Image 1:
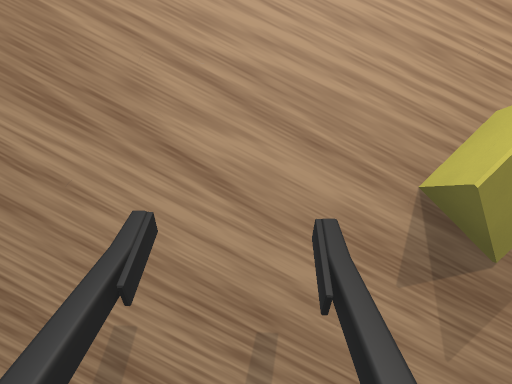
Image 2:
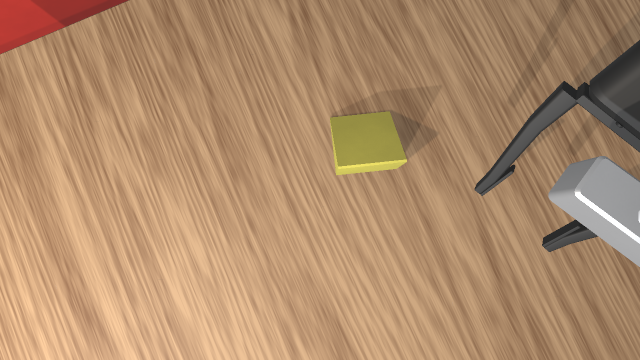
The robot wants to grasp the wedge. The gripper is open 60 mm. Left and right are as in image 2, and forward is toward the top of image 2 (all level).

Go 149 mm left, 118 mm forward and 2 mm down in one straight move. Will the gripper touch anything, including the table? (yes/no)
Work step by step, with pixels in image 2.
Path of the gripper's tip: (512, 217) to (328, 76)
Height above the table: 53 mm to 50 mm
Nothing is in the way.
Answer: no
